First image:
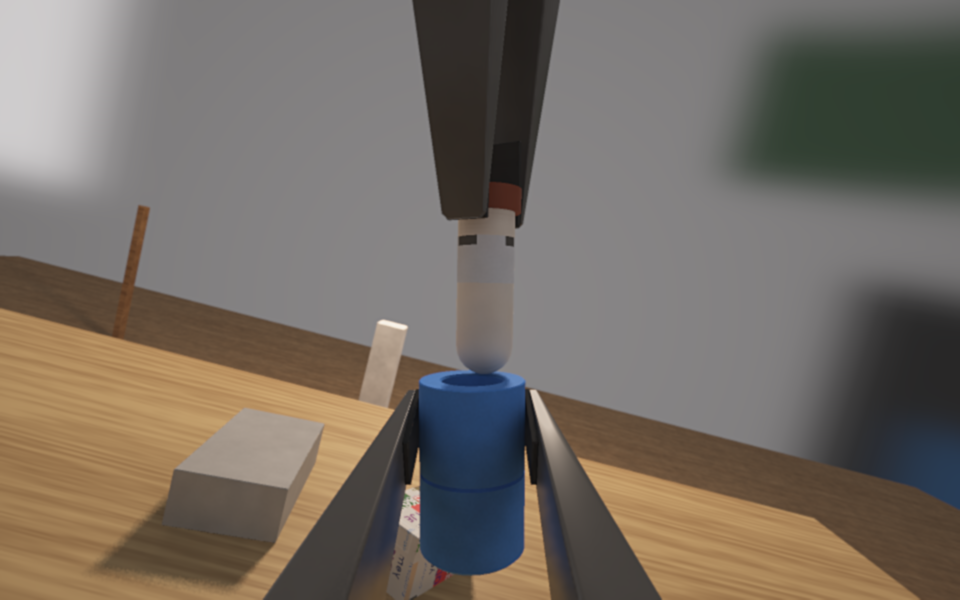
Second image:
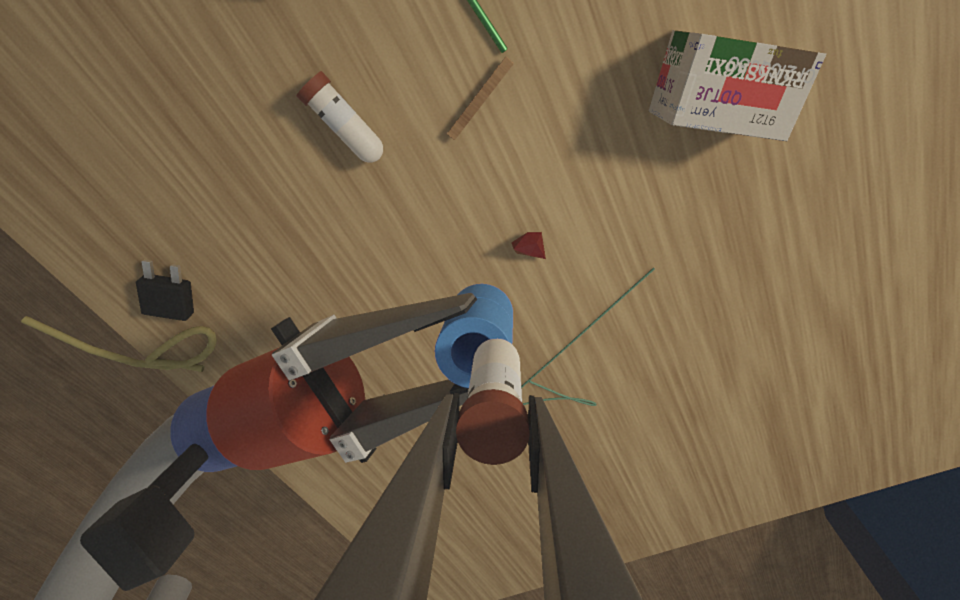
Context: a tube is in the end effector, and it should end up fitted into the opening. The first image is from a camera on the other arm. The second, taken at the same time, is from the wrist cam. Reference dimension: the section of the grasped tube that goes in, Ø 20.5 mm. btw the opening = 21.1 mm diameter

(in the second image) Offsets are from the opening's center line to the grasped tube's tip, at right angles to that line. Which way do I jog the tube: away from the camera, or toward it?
away
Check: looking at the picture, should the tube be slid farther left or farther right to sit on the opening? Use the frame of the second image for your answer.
Farther left
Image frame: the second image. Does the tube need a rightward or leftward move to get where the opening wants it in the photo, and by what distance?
Leftward, 11 mm
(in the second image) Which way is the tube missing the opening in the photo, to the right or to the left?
It's missing it to the right.
